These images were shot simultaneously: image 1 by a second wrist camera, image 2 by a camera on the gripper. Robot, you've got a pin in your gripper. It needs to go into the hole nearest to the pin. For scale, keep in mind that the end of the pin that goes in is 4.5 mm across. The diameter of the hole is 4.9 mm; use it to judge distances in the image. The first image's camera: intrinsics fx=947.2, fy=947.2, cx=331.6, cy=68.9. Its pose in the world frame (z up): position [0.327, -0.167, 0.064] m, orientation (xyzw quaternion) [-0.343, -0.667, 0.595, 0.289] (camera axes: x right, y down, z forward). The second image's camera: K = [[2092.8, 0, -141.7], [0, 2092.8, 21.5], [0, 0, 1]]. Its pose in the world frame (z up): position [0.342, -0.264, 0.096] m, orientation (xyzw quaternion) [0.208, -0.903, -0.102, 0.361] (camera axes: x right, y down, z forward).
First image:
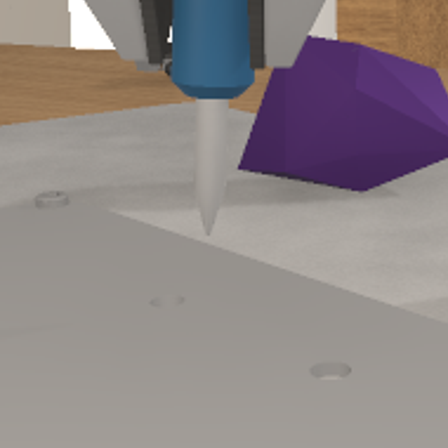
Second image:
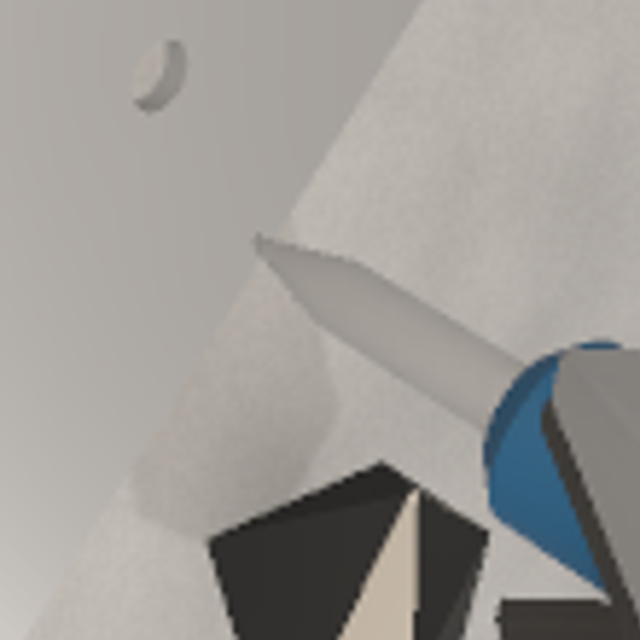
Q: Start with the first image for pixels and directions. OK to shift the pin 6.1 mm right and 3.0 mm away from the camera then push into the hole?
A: No. That move goes the wrong way. Tilt the pin's rear end 3.9° left, pivoting on its tip. Move the pin 6.1 mm left and 3.0 mm away from the camera. Then push it straight in.
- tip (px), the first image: (208, 234)
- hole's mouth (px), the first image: (167, 301)
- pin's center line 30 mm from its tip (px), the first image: (214, 21)
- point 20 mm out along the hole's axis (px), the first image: (161, 165)
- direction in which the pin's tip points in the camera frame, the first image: [-0.05, 0.99, 0.13]
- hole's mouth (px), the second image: (160, 76)
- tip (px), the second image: (255, 241)
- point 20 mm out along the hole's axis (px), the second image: (413, 201)
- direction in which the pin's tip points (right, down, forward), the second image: [-0.61, -0.40, 0.69]
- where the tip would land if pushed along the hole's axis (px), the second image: (135, 175)
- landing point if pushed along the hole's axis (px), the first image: (211, 305)
